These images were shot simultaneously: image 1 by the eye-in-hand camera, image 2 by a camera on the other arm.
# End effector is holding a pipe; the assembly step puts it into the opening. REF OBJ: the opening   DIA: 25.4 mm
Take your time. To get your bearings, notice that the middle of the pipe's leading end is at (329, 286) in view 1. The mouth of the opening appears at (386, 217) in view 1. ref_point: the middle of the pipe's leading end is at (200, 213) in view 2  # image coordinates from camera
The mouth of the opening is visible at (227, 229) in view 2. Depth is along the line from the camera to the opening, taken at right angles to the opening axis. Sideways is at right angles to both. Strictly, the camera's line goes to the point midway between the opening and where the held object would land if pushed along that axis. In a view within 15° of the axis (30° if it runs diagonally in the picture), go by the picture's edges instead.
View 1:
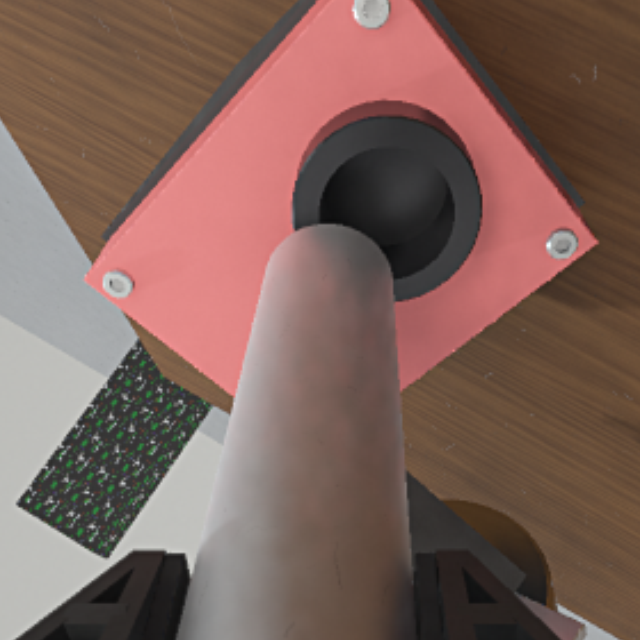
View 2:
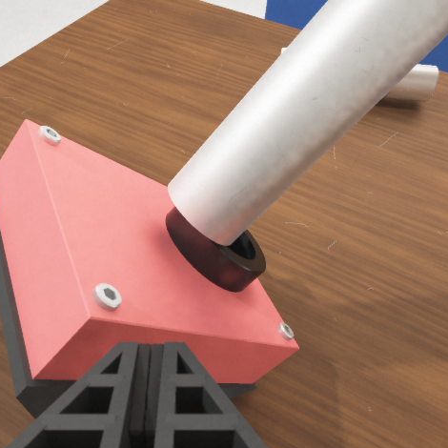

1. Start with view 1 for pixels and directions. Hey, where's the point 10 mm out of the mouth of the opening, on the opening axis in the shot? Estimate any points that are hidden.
(388, 239)
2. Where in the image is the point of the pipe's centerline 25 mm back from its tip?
(323, 353)
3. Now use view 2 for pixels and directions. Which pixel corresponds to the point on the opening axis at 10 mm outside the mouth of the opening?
(249, 208)
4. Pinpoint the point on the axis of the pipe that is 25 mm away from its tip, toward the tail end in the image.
(262, 148)
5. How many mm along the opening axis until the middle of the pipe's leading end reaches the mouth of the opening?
2.3 mm
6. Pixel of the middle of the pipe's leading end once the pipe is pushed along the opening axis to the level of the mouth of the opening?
(195, 218)
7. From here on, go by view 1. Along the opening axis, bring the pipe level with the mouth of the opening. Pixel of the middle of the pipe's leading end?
(329, 281)
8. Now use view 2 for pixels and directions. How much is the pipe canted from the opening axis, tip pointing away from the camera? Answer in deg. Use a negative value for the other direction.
-0.7
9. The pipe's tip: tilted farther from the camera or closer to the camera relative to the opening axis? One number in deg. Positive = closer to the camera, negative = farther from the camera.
0.7
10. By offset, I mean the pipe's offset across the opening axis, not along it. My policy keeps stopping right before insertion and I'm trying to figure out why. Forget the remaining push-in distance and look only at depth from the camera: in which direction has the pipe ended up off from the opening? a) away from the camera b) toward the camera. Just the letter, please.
b
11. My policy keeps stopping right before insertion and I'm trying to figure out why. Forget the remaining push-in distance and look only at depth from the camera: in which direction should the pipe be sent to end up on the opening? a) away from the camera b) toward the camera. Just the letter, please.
a
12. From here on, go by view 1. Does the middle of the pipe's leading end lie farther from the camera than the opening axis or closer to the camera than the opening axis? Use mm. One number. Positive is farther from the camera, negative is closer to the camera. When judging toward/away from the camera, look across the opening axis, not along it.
13.1
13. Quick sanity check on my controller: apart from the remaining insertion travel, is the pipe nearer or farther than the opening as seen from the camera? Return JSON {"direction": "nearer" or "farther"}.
{"direction": "farther"}
